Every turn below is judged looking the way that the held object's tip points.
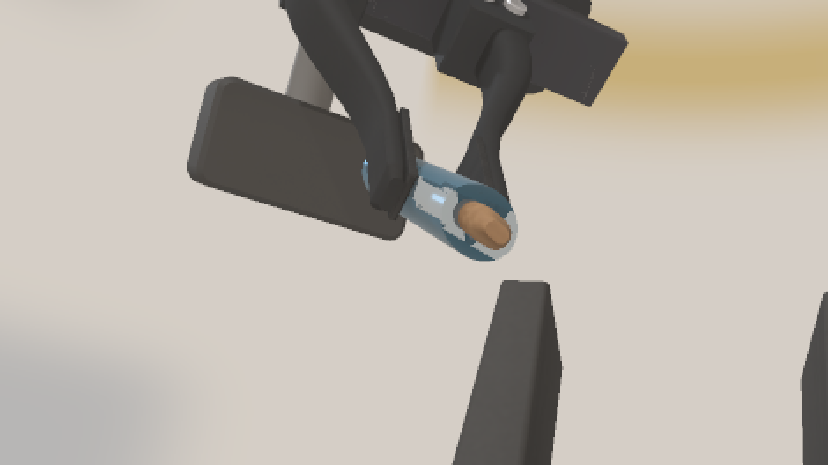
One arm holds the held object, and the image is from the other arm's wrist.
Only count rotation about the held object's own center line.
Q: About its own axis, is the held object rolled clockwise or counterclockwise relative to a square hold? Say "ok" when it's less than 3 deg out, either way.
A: counterclockwise
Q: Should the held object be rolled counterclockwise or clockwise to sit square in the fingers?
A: clockwise
